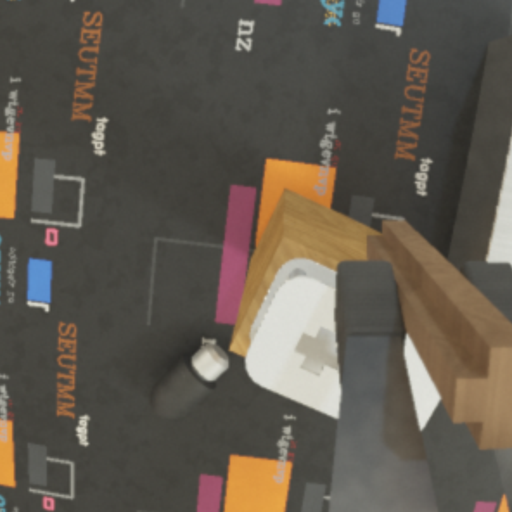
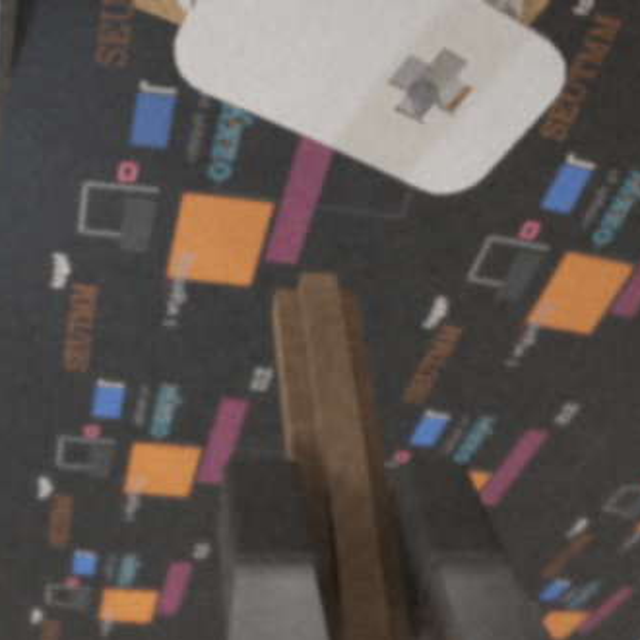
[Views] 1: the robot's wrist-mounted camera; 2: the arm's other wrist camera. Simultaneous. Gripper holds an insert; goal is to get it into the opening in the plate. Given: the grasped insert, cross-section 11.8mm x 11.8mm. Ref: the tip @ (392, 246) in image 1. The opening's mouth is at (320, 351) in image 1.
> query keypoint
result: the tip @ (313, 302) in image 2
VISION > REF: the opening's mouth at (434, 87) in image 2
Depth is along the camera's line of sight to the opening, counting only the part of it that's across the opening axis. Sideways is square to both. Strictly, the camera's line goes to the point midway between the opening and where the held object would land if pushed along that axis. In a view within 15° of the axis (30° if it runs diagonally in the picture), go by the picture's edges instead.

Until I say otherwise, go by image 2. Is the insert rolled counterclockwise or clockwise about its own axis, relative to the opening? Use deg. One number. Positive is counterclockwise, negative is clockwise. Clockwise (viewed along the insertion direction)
25
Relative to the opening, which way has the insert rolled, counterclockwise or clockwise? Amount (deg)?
counterclockwise, 25°
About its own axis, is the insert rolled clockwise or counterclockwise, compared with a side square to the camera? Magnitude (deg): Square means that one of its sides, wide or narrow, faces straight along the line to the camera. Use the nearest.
clockwise, 13°
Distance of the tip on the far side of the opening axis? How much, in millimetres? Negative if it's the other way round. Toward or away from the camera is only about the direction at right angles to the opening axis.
22.8
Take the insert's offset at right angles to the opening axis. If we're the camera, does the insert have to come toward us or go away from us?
toward us
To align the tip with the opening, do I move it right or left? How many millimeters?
right, 24.4 mm
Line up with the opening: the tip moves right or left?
right
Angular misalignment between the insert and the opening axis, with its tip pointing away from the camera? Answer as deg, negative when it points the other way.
0
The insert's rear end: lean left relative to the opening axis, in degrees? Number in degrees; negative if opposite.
0
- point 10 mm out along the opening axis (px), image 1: (322, 365)
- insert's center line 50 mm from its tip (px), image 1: (440, 309)
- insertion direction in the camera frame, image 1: [0.00, -0.27, 0.96]
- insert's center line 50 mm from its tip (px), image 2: (352, 610)
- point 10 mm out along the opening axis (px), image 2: (449, 128)
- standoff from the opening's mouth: 14.2 mm
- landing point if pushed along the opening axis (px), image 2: (303, 238)
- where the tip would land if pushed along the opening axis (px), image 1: (384, 235)
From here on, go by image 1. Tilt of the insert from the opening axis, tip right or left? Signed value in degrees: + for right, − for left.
0
